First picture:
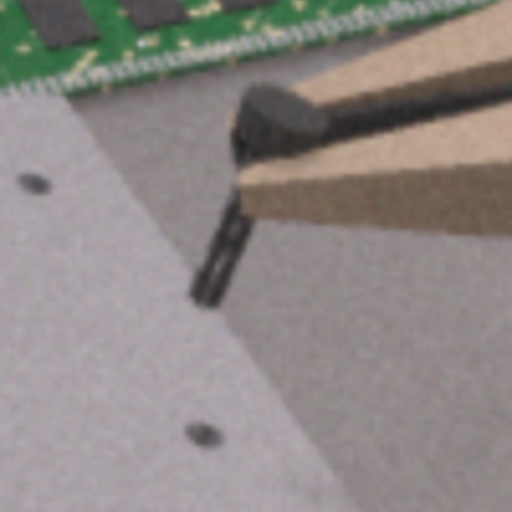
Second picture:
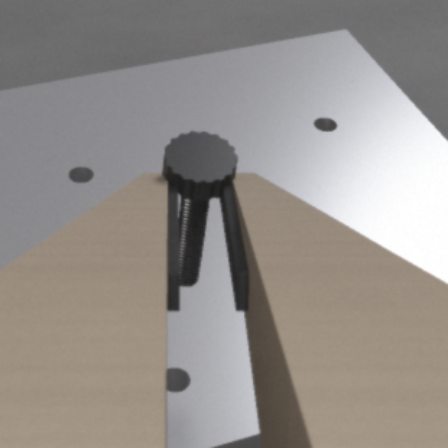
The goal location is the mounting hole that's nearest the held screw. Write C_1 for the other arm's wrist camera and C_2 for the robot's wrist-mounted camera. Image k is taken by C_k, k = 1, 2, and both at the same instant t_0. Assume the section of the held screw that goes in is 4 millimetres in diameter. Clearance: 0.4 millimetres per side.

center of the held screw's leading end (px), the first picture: [202, 301]
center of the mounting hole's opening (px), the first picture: [204, 435]
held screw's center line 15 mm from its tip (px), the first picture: [253, 184]
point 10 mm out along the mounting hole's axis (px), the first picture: [230, 364]
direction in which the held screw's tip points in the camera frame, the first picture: [-0.33, 0.74, 0.59]
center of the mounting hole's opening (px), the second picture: [174, 379]
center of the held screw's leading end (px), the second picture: [185, 277]
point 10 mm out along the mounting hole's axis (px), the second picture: [177, 335]
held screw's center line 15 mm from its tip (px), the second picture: [194, 206]
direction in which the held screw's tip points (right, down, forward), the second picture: [-0.07, 0.72, 0.69]
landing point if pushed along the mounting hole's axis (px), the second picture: [181, 353]
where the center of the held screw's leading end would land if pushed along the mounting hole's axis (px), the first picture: [160, 422]
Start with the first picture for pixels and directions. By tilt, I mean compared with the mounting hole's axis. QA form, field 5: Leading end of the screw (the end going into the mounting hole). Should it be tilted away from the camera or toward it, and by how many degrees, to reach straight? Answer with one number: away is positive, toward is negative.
4°
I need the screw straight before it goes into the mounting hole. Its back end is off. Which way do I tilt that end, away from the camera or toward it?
Toward the camera.
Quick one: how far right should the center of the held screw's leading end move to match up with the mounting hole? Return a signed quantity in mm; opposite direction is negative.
5
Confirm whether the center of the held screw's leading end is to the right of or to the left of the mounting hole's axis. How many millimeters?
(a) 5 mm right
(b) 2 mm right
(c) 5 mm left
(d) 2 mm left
c
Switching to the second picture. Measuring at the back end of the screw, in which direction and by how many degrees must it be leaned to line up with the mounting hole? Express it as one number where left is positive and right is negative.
+3°
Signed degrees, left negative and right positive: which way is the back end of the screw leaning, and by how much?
+3°
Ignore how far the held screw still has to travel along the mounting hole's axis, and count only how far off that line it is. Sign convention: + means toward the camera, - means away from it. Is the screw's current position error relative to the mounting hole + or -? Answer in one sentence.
The error is -.
